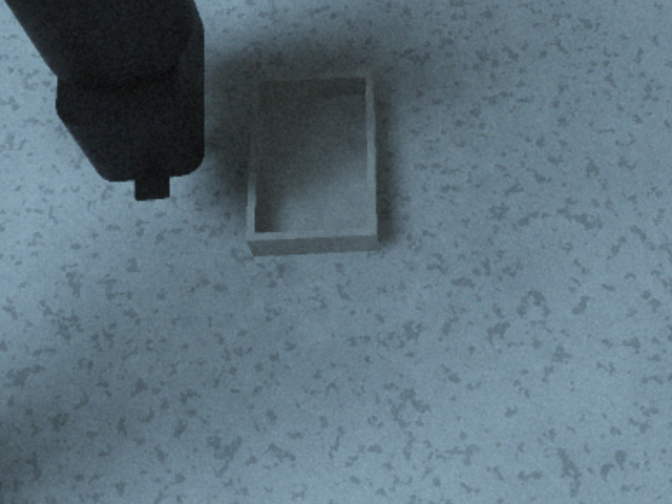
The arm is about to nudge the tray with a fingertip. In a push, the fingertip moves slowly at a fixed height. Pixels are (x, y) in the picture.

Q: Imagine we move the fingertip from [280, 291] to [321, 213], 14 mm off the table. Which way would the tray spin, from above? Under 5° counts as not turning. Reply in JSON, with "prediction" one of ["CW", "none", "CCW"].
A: {"prediction": "CCW"}

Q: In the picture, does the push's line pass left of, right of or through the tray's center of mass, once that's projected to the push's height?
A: Right of it

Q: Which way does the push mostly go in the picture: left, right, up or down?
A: up
